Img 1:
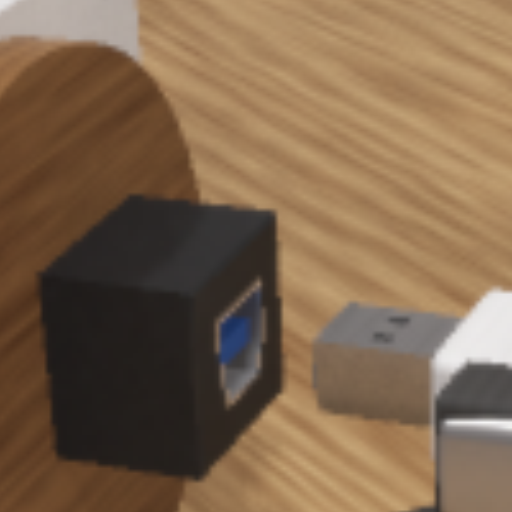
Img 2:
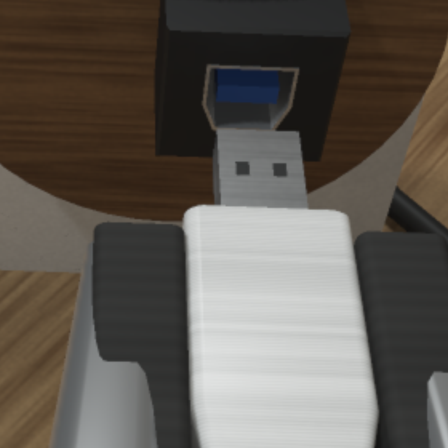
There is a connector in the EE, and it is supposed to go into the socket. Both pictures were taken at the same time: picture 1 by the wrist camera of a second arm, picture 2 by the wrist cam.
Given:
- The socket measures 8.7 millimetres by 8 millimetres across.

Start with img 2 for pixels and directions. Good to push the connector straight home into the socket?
Yes. It's lined up and straight, so guide it straight in.
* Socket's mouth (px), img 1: [241, 345]
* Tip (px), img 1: [329, 359]
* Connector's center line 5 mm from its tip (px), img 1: [383, 367]
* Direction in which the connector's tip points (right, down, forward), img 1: [-0.89, -0.20, 0.41]
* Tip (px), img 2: [252, 155]
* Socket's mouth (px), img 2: [247, 99]
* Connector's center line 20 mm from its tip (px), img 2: [265, 311]
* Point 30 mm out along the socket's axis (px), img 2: [267, 324]
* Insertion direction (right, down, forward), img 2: [0.02, -0.77, 0.64]
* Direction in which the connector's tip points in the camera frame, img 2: [0.02, -0.77, 0.64]
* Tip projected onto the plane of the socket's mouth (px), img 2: [248, 101]
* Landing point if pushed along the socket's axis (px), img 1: [241, 347]

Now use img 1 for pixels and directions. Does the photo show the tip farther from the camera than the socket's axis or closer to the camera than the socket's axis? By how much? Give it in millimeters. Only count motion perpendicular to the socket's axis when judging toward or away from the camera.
0 mm
